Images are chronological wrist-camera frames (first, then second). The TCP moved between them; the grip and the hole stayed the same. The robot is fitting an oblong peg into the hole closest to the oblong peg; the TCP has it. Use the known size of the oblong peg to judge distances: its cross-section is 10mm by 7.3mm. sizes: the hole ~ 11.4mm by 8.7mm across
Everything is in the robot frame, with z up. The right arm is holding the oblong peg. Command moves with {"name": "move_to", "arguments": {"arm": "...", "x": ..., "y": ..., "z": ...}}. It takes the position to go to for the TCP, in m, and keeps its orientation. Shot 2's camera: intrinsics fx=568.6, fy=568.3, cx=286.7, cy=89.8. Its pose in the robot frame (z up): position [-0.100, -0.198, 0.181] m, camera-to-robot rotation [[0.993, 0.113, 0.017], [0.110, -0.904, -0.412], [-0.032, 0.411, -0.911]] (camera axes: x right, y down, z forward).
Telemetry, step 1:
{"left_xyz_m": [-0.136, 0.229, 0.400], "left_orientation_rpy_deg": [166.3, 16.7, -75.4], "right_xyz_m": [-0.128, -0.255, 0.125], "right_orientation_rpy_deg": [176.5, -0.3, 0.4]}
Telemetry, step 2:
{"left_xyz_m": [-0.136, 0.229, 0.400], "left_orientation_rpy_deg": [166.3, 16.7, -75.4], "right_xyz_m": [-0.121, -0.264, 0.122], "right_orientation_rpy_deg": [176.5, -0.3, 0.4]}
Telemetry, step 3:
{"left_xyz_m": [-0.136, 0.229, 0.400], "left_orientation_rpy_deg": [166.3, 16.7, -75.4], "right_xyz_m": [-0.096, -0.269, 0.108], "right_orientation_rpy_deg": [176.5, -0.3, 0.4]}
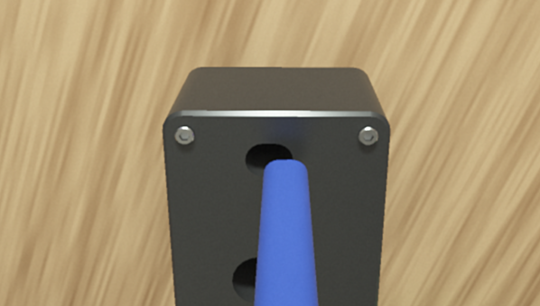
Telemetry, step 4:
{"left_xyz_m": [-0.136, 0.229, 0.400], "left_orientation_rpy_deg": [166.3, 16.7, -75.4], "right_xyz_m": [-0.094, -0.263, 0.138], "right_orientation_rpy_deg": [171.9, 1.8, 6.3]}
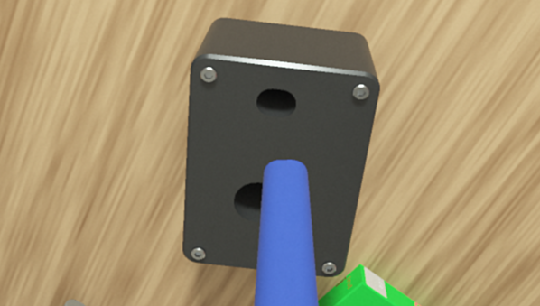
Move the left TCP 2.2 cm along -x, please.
{"name": "move_to", "arguments": {"arm": "left", "x": -0.158, "y": 0.229, "z": 0.400}}
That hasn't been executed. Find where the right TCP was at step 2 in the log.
[-0.121, -0.264, 0.122]
